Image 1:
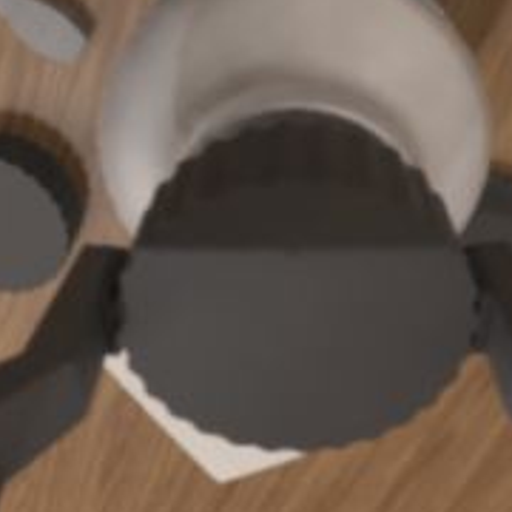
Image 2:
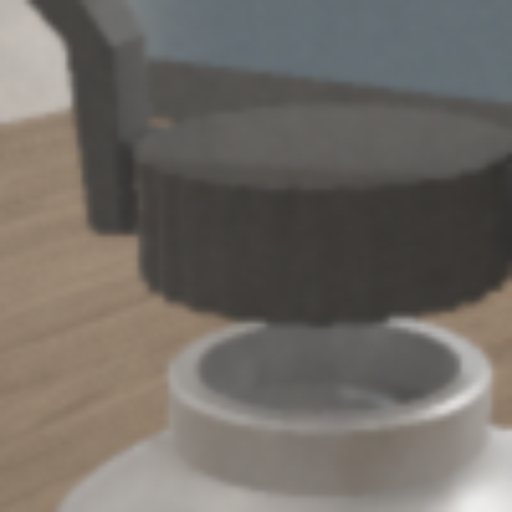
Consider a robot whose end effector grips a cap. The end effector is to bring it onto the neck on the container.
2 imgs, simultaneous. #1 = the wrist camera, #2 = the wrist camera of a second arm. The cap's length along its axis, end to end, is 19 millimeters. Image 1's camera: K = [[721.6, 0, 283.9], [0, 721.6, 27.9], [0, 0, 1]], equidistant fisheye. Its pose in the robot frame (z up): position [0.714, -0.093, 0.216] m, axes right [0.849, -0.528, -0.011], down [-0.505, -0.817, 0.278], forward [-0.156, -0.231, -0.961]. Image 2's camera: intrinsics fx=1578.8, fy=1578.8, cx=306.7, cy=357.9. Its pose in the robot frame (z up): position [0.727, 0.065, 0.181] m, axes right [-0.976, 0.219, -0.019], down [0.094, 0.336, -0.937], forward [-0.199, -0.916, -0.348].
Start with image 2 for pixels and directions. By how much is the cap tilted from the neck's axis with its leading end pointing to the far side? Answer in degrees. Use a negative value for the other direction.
0
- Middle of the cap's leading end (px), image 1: (296,267)
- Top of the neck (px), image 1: (295,221)
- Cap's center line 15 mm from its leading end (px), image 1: (296,321)
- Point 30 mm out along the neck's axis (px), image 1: (296,319)
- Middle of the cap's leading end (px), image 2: (327,265)
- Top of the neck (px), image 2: (328,363)
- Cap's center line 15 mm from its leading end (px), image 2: (325,167)
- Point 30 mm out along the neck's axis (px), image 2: (325,172)
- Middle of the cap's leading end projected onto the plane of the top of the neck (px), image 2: (328,363)
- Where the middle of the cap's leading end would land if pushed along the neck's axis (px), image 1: (295,221)
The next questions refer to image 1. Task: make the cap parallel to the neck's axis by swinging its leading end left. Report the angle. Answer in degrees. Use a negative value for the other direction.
0
